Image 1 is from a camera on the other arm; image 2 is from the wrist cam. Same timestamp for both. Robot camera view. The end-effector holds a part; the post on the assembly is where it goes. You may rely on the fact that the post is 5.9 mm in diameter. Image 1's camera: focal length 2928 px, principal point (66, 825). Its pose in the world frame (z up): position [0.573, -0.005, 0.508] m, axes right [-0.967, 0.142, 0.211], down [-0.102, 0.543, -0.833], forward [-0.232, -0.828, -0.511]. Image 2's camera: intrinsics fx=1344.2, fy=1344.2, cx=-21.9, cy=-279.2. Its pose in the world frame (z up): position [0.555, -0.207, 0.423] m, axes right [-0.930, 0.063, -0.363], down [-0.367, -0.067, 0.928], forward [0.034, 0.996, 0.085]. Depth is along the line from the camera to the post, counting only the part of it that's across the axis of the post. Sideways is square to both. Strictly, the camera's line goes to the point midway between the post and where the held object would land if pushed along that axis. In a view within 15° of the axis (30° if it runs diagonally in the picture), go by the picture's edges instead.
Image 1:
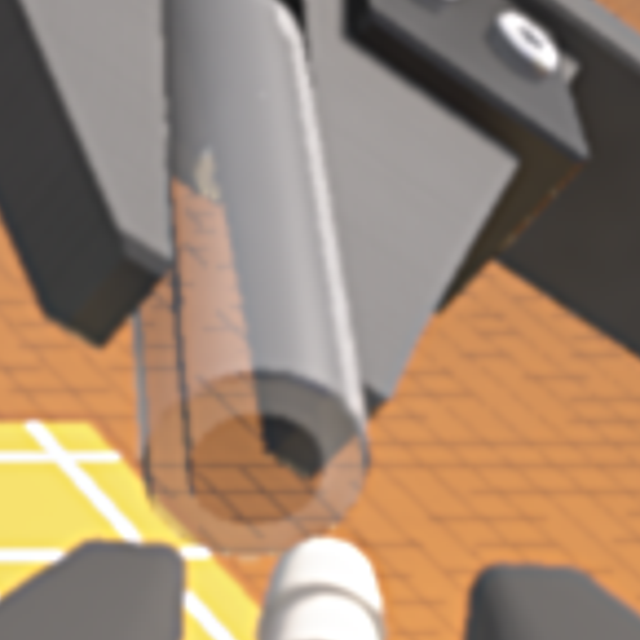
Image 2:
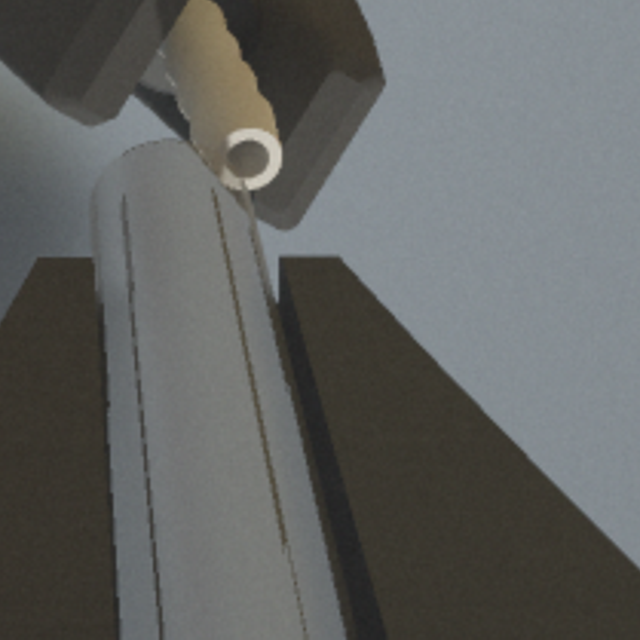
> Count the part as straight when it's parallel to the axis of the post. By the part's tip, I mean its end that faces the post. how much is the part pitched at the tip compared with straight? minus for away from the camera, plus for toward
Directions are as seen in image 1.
-4.1°
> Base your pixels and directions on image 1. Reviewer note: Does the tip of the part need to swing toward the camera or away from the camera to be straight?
The tip needs to swing 4.1° toward the camera.
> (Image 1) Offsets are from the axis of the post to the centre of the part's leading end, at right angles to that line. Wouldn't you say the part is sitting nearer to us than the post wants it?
Yes
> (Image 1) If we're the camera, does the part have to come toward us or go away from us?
away from us
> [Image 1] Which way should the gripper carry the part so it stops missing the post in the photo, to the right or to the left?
It should carry it to the right.
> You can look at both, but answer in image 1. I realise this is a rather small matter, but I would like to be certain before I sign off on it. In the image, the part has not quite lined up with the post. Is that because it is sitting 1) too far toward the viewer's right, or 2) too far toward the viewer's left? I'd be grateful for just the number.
2
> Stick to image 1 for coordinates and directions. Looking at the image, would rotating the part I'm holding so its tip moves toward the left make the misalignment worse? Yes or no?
No
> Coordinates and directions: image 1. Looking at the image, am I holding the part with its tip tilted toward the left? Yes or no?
No
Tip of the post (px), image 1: (320, 582)
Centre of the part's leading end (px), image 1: (255, 469)
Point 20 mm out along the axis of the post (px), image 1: (322, 366)
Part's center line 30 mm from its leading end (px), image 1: (218, 139)
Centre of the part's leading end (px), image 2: (169, 208)
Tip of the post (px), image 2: (247, 159)
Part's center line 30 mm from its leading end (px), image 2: (232, 633)
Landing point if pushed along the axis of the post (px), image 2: (164, 194)
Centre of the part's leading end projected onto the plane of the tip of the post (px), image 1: (255, 487)
